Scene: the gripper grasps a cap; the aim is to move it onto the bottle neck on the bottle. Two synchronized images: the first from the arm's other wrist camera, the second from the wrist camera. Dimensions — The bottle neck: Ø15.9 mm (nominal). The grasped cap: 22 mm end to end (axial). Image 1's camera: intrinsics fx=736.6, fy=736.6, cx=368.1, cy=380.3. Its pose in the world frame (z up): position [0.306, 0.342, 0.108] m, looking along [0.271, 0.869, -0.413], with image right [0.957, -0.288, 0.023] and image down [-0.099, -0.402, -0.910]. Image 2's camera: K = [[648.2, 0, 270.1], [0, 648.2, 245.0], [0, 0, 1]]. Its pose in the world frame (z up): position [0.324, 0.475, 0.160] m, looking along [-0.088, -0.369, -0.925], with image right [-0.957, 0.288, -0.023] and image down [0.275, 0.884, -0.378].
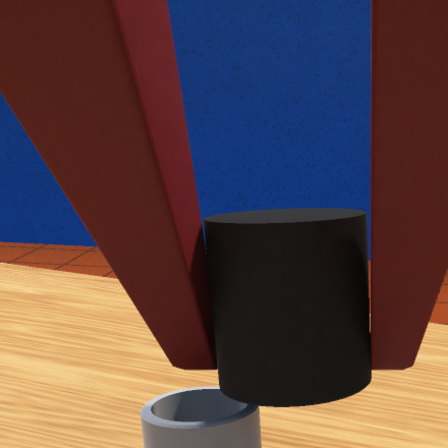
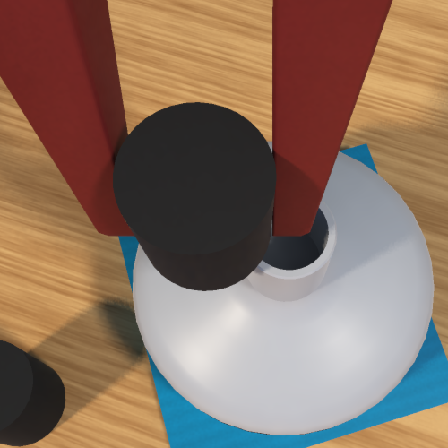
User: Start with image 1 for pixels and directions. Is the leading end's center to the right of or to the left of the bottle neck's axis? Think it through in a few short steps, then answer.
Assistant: Leading end at (296, 382), bottle neck at (200, 404)
Gap along the axis ≈ 2.9 mm
Pushed straight on, it lands at (297, 402)
Its miss has a component of 96.7 px right
Scale that way ≈ 7.4 px/mm
Offset = 96.7 / 7.4 = 13.1 mm
Answer: Right
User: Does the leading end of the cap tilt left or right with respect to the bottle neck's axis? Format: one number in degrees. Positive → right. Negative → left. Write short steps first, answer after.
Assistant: Leading end at (296, 382)
20 mm back along its center line: (286, 233)
If it were straight, that would be at (290, 233)
The difference has a component of 3.0 px left
At about 7.87 px/mm, that's 3.0 / 7.87 = 0.4 mm
Its back end leans asin(0.4 / 20) = 1° that way, so its leading end points right
Answer: 1
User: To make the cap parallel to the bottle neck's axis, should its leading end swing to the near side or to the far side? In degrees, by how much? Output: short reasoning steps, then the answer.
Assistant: If it were straight, the cap would be seen about 72° from end-on
It's seen about 72° from end-on
Its back end leans 72 - 72 = 0°
Answer: 0°
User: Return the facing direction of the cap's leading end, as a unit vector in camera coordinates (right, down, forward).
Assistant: [0.03, 0.95, 0.30]
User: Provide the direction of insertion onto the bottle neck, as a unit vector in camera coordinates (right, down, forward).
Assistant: [0.01, 0.95, 0.32]
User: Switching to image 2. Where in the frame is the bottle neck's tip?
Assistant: (288, 231)
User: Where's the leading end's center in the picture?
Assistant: (206, 228)
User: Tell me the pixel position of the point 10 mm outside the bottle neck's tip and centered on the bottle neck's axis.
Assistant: (291, 211)
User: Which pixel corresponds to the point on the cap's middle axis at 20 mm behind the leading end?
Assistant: (196, 182)
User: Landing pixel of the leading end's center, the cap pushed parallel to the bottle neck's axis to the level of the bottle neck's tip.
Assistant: (208, 233)
